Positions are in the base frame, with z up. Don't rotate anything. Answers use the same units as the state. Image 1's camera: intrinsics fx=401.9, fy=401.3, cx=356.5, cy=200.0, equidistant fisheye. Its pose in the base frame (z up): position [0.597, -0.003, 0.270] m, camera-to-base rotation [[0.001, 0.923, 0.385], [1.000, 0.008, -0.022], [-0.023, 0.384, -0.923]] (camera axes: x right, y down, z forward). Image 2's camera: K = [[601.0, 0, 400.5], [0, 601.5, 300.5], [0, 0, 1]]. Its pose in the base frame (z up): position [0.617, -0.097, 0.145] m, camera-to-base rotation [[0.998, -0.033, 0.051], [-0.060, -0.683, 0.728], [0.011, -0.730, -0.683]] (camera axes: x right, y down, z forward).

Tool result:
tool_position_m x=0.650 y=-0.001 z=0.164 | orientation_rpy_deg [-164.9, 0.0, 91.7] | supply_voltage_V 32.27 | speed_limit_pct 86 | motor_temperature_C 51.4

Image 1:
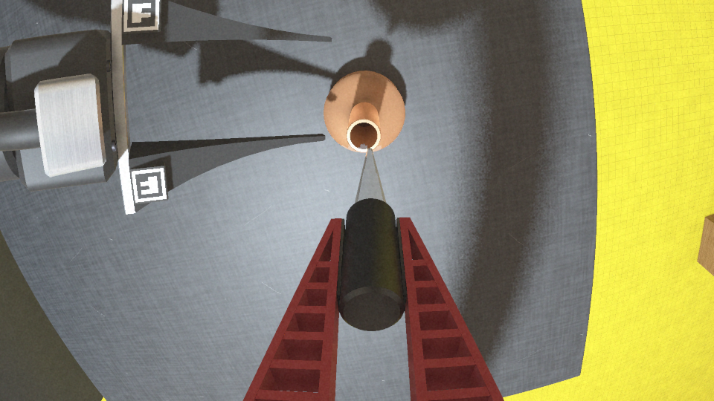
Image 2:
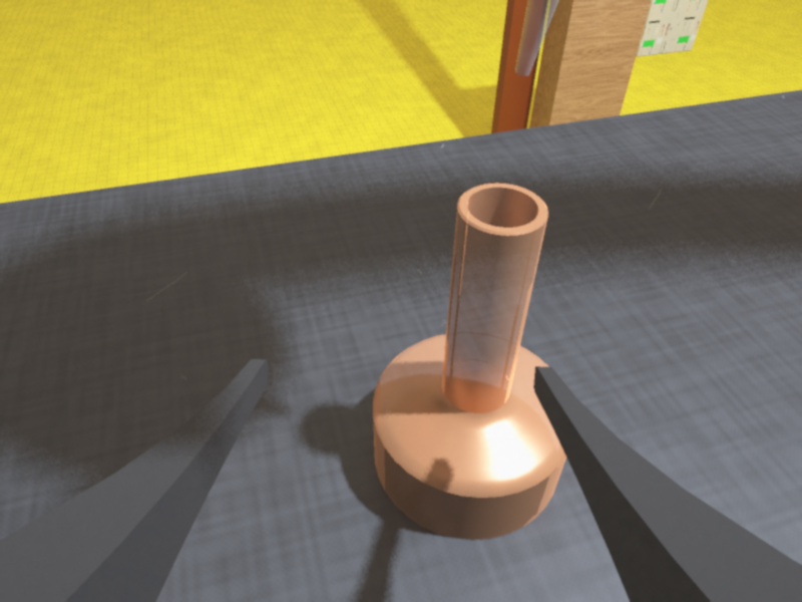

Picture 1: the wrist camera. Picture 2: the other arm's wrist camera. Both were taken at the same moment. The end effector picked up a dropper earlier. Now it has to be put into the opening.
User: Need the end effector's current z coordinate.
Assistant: 0.164
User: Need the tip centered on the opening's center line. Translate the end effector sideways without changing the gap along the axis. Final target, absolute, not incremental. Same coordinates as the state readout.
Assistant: x=0.649 y=-0.004 z=0.164
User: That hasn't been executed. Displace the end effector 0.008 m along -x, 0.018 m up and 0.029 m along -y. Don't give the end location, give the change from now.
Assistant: x=-0.008 y=-0.029 z=0.018
